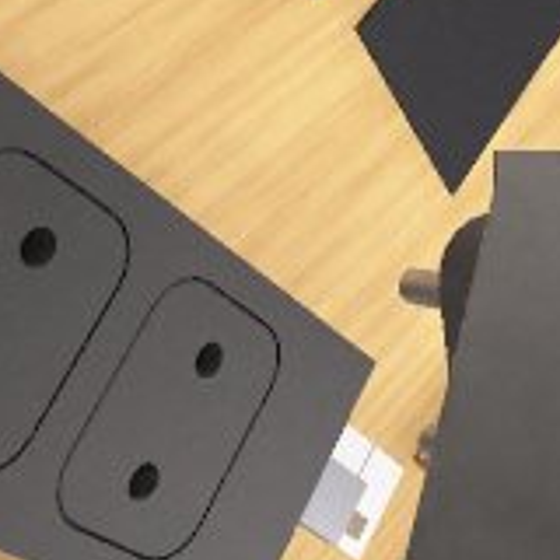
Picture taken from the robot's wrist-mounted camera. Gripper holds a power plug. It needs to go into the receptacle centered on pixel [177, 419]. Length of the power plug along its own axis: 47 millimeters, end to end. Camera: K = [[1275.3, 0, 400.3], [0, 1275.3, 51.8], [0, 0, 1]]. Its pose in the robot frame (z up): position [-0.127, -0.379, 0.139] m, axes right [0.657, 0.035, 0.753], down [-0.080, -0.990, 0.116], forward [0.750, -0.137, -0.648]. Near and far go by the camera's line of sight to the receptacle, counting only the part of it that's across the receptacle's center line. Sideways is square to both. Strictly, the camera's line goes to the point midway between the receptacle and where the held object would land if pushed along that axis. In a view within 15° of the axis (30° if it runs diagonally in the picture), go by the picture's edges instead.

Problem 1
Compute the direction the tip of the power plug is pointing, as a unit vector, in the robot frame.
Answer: [0.30, -0.20, -0.93]

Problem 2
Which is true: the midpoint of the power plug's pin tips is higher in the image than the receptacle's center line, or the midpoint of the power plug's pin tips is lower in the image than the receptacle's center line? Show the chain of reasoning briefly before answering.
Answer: Tip at (421, 363), receptacle at (177, 419)
Gap along the axis ≈ 44.4 mm
Pushed straight in, it lands at (185, 278)
Its miss has a component of 133.4 px up in the image
Scale that way ≈ 7.2 px/mm
Offset = 133.4 / 7.2 = 18.5 mm
Final answer: Higher

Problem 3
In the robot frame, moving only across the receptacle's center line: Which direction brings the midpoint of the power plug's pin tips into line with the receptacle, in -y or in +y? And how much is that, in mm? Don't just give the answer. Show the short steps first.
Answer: Move down in the image ≈ 18.5 mm, along [-0.52, -0.86, 0.00]
Move away from the camera ≈ 9.8 mm, along [0.86, -0.52, 0.00]
y: 18.5 × -0.86 + 9.8 × -0.52 = -21.0 mm
Final answer: 21.0 mm -y

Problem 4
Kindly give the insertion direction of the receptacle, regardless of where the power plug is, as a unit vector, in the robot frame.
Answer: [0.00, 0.00, -1.00]

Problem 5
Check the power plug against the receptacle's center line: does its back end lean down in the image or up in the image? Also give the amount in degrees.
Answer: 1° up

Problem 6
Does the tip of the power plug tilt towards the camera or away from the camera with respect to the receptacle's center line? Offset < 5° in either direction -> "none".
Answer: Away

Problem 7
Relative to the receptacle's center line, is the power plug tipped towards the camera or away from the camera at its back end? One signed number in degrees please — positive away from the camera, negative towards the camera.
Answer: -21

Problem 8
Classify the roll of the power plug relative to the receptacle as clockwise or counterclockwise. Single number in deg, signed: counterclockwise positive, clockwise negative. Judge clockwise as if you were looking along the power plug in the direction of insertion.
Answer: 40

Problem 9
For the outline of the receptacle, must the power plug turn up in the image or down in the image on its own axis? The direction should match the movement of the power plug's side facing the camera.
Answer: Up

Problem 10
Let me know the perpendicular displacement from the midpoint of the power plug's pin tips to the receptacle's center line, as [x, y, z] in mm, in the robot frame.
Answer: [-1.2, -20.9, 0.0]

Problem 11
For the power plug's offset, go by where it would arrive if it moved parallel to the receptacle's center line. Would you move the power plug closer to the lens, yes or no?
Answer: No

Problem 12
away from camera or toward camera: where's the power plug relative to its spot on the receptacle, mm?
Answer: toward camera, 9.8 mm
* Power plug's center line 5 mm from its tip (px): (443, 369)
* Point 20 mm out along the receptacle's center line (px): (271, 464)
